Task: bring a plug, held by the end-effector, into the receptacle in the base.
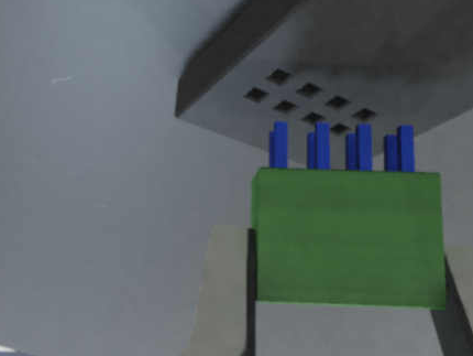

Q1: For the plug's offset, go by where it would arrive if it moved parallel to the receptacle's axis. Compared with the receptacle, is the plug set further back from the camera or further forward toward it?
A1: Further forward

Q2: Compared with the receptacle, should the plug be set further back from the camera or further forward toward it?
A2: Further back

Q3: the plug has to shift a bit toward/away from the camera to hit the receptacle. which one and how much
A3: away, 6.0 mm

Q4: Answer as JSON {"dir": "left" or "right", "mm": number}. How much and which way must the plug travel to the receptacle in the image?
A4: {"dir": "left", "mm": 5.2}

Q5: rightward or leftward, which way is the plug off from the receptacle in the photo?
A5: rightward

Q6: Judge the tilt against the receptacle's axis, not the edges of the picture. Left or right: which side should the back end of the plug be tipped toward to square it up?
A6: Right

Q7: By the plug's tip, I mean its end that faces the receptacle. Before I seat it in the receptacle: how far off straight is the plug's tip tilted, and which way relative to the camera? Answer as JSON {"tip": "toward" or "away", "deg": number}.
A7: {"tip": "toward", "deg": 17.2}

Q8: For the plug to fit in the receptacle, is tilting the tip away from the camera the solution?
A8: Yes
